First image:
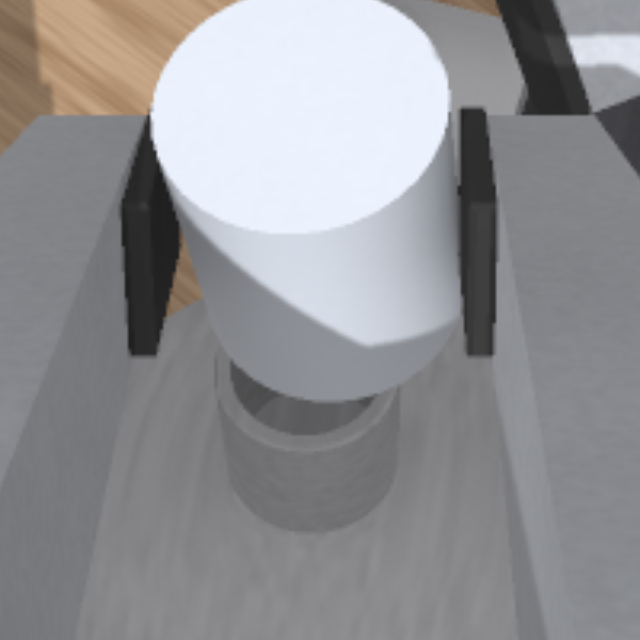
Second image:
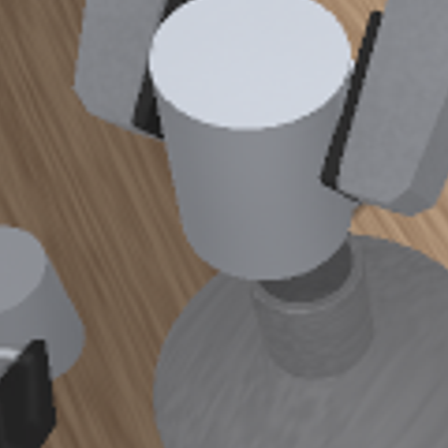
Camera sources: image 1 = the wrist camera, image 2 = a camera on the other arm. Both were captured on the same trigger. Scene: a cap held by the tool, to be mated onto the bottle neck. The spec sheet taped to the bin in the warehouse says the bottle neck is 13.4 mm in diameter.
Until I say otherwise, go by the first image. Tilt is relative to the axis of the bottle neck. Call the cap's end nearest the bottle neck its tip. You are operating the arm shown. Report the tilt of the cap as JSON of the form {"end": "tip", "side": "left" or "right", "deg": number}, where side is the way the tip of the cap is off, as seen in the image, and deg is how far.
{"end": "tip", "side": "right", "deg": 5}

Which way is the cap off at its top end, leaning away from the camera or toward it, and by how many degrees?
Toward the camera, 2°

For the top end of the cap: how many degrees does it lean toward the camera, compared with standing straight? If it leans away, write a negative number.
+2°

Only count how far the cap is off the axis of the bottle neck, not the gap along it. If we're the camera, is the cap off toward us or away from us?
away from us

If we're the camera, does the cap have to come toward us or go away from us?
toward us

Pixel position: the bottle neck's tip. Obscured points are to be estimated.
x=306, y=366

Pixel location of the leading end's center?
x=336, y=287

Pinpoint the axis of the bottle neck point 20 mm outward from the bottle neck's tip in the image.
x=296, y=211

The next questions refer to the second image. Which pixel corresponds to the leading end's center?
x=267, y=213

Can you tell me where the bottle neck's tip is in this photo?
x=303, y=262

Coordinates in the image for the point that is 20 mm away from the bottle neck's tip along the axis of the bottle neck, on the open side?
x=276, y=135

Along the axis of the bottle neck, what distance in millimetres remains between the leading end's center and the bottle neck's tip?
9 mm

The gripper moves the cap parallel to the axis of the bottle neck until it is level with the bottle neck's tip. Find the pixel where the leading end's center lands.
x=280, y=265

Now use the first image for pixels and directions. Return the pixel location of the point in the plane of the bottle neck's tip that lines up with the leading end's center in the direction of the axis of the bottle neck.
x=339, y=351
